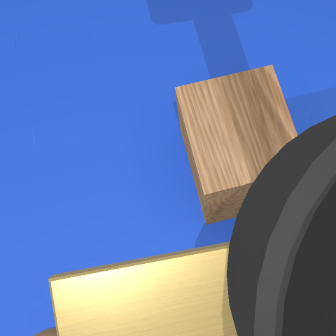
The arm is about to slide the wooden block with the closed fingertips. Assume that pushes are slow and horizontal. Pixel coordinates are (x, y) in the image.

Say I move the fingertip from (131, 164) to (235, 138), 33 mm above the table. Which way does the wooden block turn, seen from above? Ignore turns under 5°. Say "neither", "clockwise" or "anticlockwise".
neither
